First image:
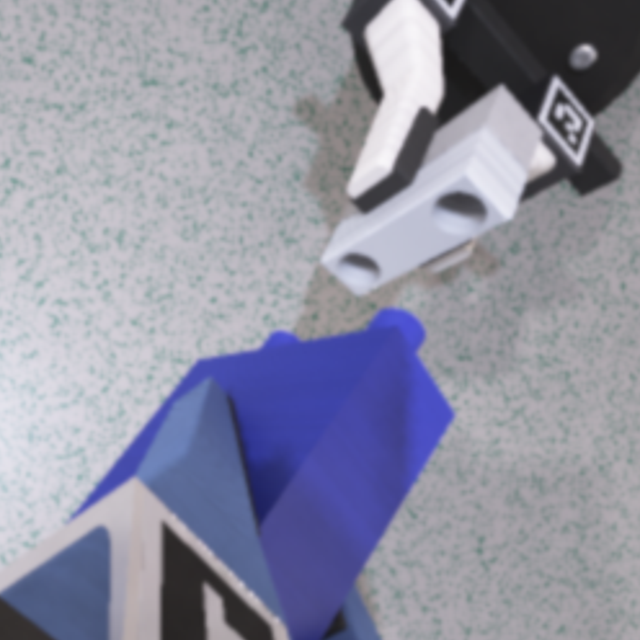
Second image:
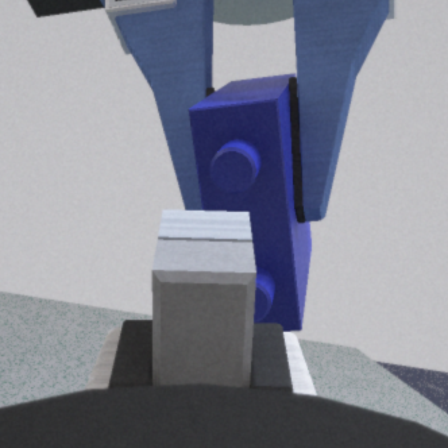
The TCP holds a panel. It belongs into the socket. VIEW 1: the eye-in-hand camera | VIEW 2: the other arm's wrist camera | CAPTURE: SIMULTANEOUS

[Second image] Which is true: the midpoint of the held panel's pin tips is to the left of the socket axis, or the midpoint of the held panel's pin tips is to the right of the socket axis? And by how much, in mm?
right, 7 mm

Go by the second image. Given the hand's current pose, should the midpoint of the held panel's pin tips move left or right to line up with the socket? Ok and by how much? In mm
left, 7 mm

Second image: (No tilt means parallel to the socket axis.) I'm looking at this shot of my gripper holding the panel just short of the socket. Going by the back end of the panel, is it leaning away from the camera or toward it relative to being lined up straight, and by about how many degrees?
Away from the camera, 5°

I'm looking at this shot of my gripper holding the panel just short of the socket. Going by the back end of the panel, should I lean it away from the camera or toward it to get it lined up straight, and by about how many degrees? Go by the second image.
Toward the camera, 5°

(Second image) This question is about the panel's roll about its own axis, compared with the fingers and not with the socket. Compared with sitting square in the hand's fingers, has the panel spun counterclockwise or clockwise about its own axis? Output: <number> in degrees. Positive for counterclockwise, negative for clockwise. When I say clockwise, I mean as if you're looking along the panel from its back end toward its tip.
0

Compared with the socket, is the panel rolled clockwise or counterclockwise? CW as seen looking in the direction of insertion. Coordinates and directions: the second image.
clockwise

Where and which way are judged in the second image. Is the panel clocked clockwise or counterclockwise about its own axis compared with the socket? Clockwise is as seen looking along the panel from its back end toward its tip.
clockwise

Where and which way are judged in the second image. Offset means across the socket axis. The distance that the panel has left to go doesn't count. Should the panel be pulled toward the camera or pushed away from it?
pushed
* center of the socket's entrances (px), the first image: (404, 244)
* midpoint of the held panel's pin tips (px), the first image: (340, 336)
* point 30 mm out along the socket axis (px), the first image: (352, 364)
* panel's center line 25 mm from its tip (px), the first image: (262, 445)
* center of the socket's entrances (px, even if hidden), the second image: (202, 327)
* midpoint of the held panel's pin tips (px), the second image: (240, 239)
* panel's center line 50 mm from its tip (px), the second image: (264, 184)
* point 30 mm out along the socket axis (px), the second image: (204, 255)
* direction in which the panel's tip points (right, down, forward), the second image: [-0.13, 0.36, -0.92]
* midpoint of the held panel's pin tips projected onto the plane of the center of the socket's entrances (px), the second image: (246, 308)
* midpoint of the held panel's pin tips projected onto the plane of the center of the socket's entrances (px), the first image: (395, 213)

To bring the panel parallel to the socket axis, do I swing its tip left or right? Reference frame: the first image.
left

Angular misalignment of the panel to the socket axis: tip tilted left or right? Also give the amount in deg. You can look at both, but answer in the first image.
right, 10°
